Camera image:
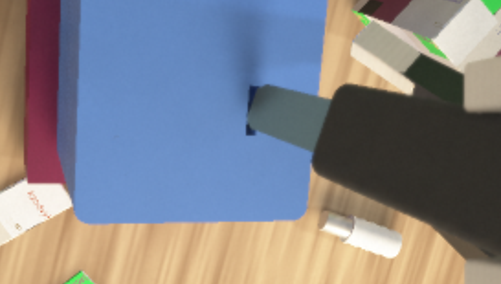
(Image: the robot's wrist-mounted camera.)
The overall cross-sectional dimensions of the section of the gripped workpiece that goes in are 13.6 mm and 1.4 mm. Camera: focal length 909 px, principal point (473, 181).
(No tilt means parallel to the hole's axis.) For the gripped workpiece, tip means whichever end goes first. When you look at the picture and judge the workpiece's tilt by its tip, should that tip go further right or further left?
The tip should go further right.
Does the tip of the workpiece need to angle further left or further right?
Further right
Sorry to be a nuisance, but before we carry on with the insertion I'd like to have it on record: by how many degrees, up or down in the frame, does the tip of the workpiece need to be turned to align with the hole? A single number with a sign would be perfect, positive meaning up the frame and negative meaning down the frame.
+7°
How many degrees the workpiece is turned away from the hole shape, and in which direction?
17° clockwise
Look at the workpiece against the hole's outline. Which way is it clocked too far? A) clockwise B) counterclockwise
A
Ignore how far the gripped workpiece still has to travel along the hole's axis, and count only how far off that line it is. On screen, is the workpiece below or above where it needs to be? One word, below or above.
above
